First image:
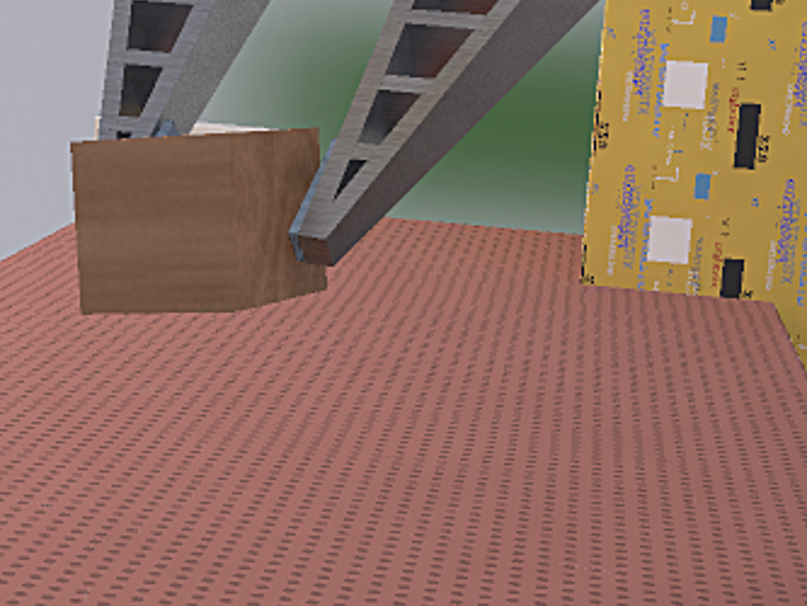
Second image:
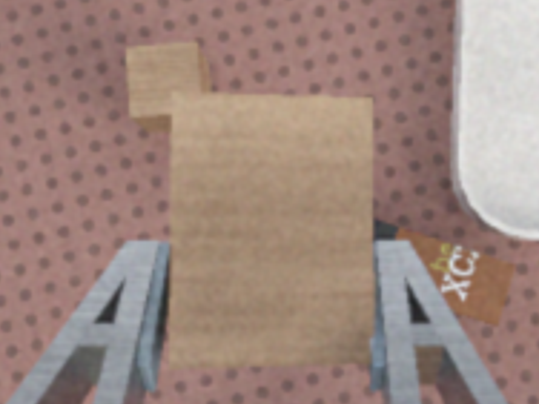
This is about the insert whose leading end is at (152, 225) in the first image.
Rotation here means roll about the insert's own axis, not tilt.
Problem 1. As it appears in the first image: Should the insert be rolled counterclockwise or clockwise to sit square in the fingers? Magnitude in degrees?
clockwise, 9 deg
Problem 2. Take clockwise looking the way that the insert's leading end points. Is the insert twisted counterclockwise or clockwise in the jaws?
clockwise
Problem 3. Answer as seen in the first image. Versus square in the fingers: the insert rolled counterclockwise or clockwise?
counterclockwise
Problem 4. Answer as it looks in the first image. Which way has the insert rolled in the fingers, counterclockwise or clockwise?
counterclockwise
